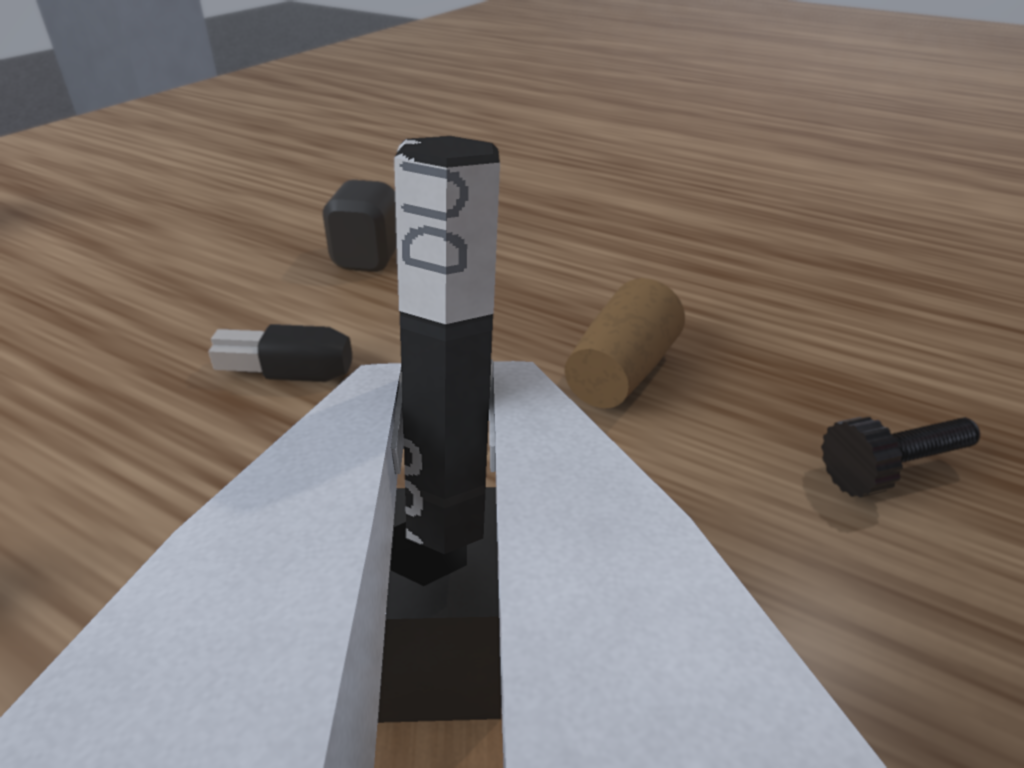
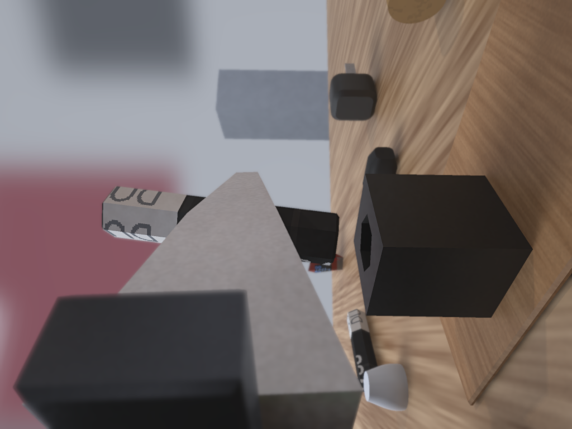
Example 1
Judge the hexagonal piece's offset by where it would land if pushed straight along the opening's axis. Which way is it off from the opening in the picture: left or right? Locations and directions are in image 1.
Right
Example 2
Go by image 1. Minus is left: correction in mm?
-3.4 mm
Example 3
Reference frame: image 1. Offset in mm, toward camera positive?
3.1 mm
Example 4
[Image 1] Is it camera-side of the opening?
Yes.
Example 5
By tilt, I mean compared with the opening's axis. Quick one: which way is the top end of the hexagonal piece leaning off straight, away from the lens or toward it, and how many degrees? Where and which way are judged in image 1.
Away from the lens, 6.6°
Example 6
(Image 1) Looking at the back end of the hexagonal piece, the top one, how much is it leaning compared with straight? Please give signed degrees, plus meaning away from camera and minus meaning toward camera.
+6.6°
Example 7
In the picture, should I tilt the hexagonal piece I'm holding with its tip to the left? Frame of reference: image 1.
No
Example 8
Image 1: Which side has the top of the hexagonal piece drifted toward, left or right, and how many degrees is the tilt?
Right, 2.9°
